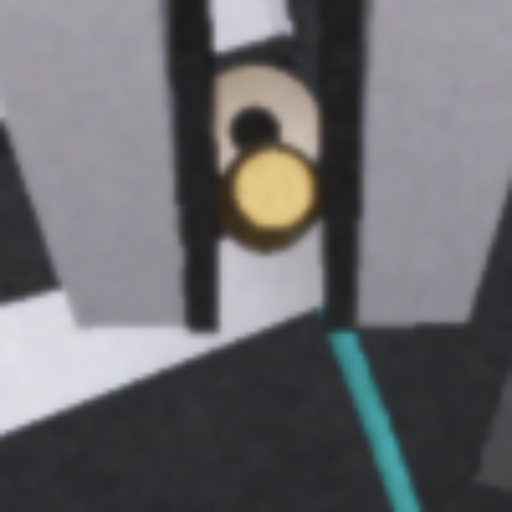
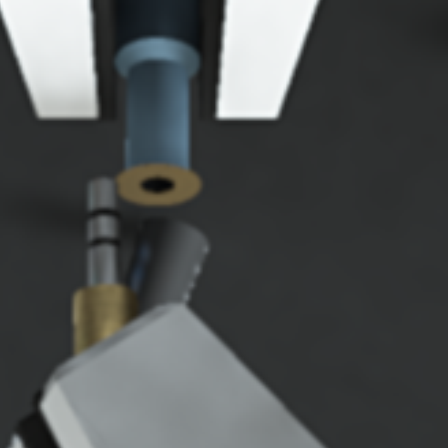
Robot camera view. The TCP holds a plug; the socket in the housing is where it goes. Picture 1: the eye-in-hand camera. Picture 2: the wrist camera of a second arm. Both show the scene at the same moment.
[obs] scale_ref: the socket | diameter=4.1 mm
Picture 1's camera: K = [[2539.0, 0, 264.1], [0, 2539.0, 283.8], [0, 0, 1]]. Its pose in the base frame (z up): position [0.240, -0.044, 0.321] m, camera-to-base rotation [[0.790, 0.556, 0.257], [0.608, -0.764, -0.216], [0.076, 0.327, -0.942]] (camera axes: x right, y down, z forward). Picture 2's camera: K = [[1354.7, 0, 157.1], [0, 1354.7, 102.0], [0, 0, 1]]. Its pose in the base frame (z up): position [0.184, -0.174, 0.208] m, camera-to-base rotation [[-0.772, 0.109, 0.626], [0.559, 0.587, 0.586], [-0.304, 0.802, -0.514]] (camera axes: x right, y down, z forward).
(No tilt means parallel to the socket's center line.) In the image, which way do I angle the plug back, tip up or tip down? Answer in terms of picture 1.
Tip up
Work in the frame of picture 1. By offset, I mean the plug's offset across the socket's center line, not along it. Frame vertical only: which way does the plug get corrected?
Toward the top
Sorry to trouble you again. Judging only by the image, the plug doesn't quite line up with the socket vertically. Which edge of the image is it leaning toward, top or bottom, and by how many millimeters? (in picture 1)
Bottom, 6.3 mm
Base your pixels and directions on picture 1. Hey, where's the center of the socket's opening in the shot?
[254, 132]
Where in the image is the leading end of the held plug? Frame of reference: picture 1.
[262, 214]
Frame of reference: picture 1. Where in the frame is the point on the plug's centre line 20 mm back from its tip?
[267, 203]
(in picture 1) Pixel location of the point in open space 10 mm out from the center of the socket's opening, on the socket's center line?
[254, 128]
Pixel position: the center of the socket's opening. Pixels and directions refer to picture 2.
[157, 184]
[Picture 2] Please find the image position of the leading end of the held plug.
[103, 180]
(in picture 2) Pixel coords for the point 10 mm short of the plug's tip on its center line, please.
[105, 262]
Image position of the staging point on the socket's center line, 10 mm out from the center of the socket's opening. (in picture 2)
[157, 264]
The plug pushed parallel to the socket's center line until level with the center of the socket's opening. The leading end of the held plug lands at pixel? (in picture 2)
[103, 179]
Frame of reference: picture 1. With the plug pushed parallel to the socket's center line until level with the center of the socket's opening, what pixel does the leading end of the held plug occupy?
[262, 214]
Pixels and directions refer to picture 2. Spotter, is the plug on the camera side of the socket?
Yes
